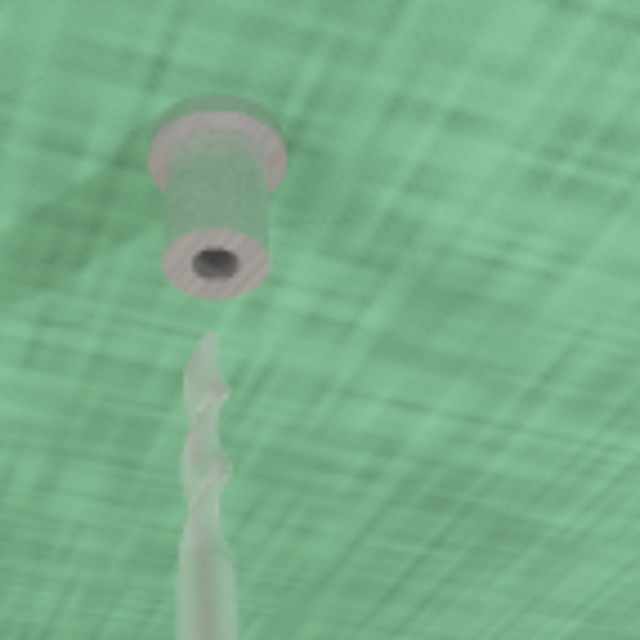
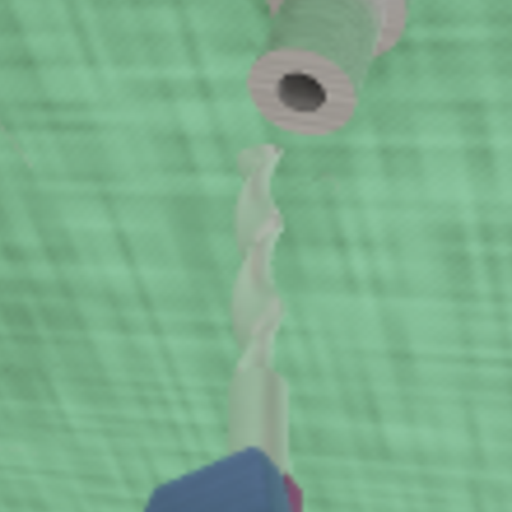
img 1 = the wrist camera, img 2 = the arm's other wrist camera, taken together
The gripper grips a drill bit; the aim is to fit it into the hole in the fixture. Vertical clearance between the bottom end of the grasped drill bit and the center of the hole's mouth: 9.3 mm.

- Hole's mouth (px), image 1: (215, 264)
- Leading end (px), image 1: (206, 347)
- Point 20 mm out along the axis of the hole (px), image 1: (214, 438)
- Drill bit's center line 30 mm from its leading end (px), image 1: (206, 581)
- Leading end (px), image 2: (259, 154)
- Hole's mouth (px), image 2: (301, 92)
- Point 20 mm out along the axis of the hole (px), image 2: (240, 243)
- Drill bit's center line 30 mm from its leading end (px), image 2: (258, 396)
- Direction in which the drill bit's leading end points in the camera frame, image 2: [0.00, -0.49, 0.87]
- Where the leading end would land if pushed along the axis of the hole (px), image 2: (286, 89)
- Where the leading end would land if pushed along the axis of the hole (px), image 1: (207, 272)
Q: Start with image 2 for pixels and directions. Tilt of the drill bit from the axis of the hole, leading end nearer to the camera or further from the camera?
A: Further
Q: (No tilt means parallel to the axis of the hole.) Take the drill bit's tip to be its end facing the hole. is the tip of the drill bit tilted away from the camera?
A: yes
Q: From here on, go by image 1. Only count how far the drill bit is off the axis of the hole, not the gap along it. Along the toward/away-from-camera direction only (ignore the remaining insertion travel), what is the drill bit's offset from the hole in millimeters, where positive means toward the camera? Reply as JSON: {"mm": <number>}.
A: {"mm": -1.1}
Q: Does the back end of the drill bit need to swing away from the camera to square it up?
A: Yes
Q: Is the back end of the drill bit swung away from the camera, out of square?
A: No
